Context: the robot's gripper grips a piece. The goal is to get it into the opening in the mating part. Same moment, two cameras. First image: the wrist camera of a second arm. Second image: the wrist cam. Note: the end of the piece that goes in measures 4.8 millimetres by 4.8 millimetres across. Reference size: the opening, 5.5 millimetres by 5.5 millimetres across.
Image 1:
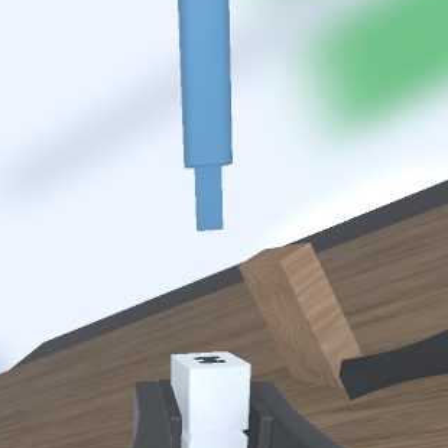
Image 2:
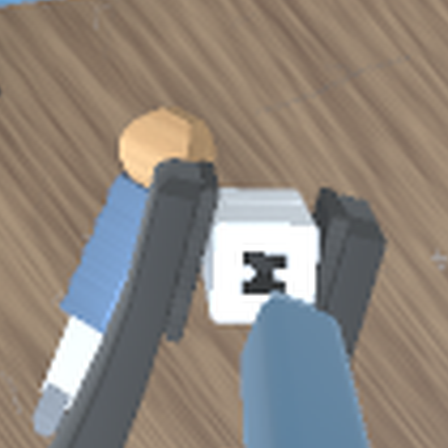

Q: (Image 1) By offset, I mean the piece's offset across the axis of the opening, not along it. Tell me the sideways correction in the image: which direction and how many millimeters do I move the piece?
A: Right, 1 mm
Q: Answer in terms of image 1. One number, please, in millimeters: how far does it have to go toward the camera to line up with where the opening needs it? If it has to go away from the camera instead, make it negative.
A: +2 mm
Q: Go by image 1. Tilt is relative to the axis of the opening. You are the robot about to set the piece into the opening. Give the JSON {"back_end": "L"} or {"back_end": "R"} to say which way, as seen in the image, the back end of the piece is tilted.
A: {"back_end": "L"}
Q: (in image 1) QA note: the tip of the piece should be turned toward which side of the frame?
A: Left
